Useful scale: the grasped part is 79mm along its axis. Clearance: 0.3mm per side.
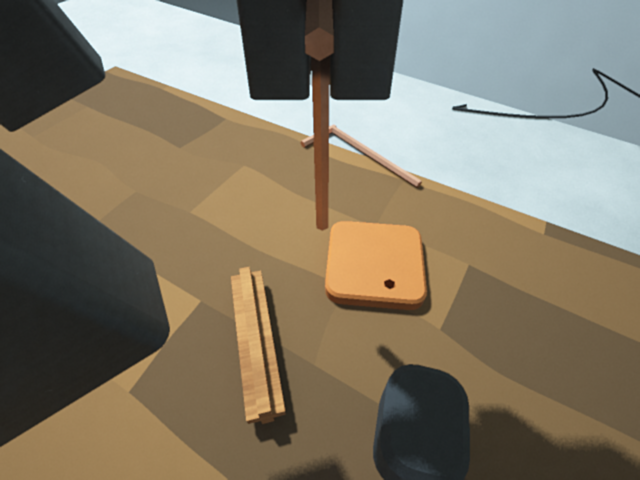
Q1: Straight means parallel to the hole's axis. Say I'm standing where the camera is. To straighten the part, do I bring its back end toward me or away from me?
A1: Away
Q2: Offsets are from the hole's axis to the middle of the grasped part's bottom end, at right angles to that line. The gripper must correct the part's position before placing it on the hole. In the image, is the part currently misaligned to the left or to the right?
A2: To the left
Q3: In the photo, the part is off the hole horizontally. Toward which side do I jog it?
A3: The right side
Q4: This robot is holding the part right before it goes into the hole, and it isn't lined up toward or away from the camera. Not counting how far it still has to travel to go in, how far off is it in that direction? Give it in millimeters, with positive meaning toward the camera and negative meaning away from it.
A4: +7.7 mm
